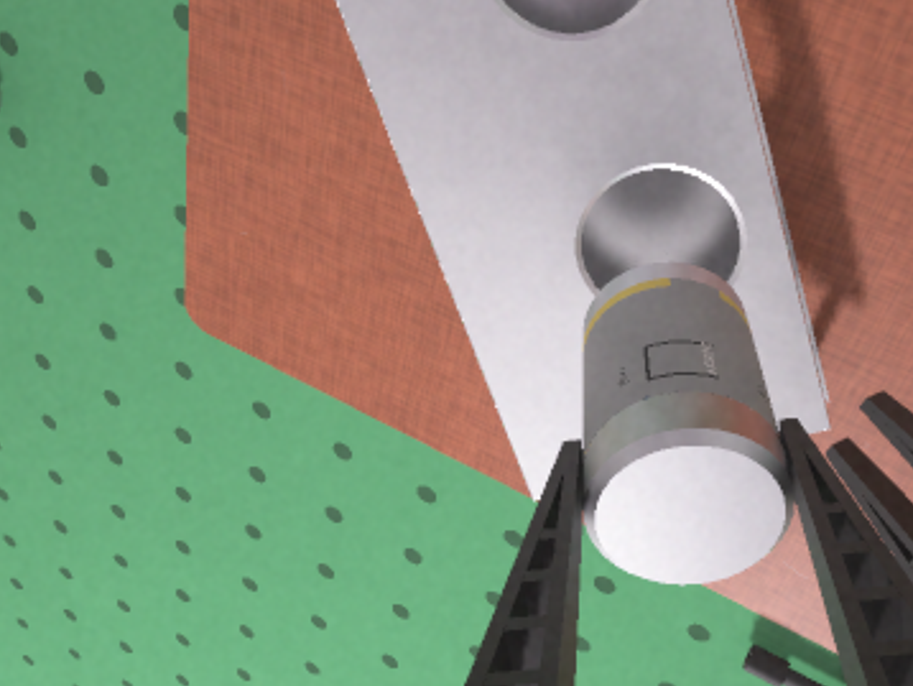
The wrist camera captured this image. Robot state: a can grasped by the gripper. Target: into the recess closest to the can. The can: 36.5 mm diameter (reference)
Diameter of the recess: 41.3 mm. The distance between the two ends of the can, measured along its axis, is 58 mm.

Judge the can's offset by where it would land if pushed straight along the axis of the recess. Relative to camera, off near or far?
Far
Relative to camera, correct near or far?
Near
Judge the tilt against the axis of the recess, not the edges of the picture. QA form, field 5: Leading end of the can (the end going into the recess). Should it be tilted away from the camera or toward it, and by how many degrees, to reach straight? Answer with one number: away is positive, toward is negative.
8°
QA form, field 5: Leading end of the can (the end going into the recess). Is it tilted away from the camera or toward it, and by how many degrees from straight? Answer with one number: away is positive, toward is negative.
-8°
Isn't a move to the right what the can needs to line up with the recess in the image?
Yes
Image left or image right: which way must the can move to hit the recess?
Image right
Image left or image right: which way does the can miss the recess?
Image left
